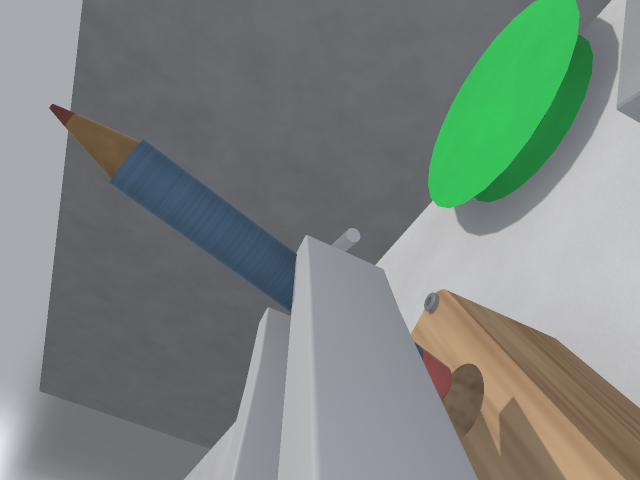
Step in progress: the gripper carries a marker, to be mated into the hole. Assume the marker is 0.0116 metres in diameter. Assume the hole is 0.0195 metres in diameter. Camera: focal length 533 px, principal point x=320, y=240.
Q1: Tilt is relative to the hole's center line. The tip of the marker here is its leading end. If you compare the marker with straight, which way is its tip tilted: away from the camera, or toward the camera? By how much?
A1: Away from the camera, 7.0 degrees

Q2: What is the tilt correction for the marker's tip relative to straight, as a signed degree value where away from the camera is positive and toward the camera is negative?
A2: -7.0°

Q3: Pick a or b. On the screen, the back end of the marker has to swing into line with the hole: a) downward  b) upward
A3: a

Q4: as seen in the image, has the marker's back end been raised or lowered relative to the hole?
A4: it's been raised.

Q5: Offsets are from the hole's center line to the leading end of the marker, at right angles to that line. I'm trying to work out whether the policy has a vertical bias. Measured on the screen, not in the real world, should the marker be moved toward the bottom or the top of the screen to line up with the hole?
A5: Bottom

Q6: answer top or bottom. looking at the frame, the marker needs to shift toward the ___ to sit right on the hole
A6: bottom
